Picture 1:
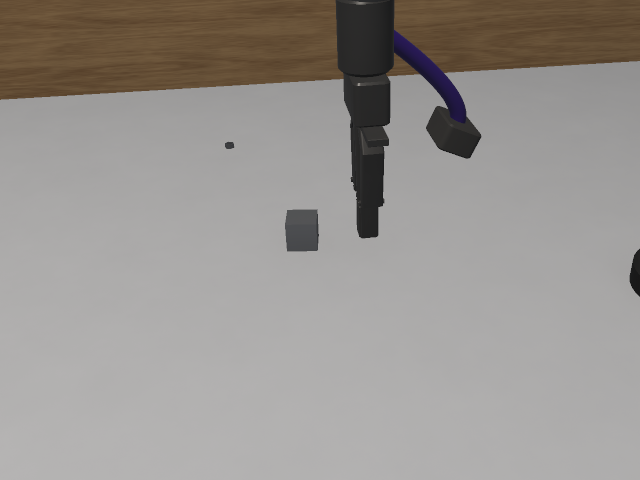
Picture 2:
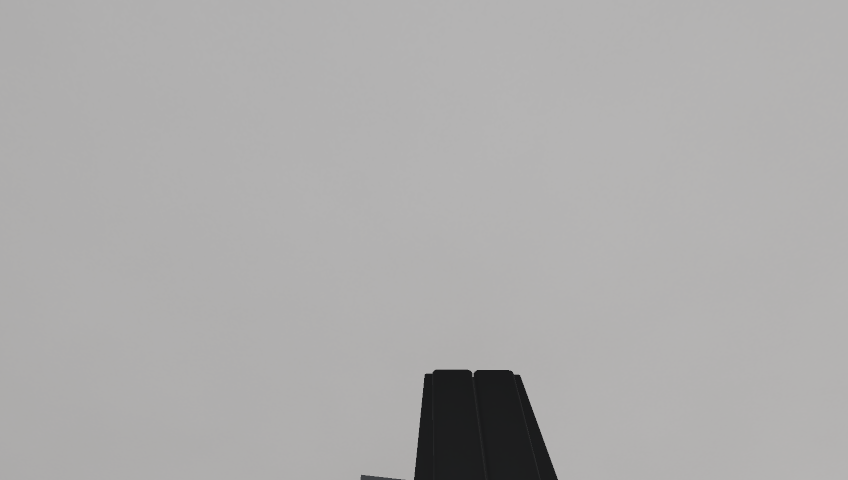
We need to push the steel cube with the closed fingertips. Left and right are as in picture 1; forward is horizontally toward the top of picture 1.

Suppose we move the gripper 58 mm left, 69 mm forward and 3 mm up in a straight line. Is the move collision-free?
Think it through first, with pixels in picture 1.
Path of the gripper's tip: (367, 232) to (303, 196)
Height above the table: 14 mm to 17 mm
Nothing is in the way.
Answer: Yes
